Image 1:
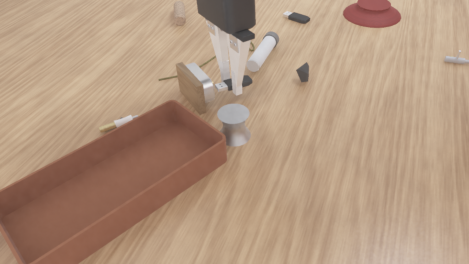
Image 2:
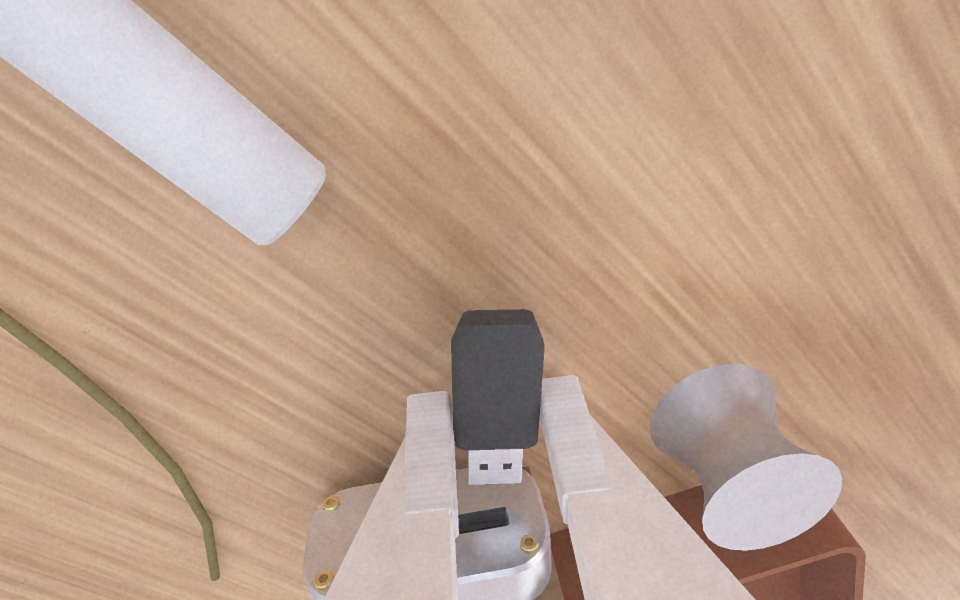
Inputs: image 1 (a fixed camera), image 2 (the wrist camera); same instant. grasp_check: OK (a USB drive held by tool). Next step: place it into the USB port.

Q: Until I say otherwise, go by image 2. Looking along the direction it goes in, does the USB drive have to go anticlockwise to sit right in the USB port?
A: Yes
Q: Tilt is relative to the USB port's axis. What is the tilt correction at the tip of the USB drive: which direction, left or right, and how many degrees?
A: Right, 6°
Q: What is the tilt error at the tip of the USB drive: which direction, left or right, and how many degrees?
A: Left, 6°
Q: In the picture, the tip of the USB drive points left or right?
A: left
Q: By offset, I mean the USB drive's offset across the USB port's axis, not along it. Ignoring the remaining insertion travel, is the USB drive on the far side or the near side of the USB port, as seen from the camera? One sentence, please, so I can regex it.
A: It is on the far side.
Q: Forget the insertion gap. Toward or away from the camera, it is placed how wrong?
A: Too far away from the camera
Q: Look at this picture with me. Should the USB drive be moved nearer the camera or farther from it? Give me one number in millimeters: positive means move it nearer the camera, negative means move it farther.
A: +5.1 mm
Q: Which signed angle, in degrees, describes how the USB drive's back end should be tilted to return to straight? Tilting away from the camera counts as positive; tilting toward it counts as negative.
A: -2°
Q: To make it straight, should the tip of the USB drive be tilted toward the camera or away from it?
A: The tip should be tilted 2° away from the camera.
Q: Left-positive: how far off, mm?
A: -4.4 mm
